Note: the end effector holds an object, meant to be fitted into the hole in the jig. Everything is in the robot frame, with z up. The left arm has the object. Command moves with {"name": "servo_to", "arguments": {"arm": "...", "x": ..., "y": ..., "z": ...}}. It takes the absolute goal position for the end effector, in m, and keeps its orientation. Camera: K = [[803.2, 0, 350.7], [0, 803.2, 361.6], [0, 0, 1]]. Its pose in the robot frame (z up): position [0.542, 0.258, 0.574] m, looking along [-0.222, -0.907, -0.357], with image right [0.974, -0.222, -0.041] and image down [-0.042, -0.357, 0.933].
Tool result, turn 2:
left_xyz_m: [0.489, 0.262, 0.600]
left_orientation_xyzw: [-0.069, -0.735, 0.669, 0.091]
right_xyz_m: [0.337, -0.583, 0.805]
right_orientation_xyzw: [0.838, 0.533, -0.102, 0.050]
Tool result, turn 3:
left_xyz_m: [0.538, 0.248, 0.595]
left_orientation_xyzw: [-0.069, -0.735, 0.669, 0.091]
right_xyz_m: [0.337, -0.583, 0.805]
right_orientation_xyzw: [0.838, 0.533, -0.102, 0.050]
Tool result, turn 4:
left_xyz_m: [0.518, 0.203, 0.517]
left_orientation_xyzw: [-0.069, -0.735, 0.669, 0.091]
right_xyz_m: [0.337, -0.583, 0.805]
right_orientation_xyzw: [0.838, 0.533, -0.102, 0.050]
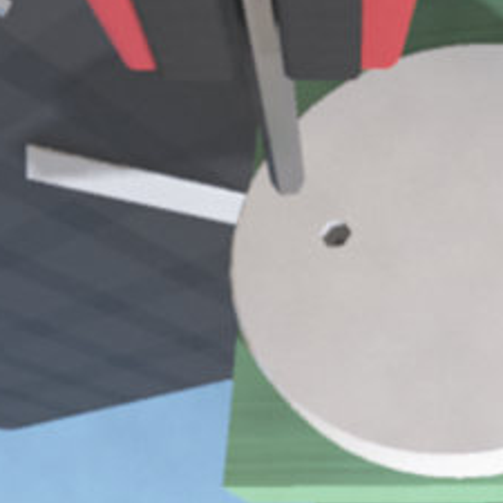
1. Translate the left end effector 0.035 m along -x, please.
{"name": "servo_to", "arguments": {"arm": "left", "x": 0.483, "y": 0.203, "z": 0.517}}
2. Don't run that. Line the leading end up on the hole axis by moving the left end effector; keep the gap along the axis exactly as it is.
{"name": "servo_to", "arguments": {"arm": "left", "x": 0.518, "y": 0.203, "z": 0.512}}
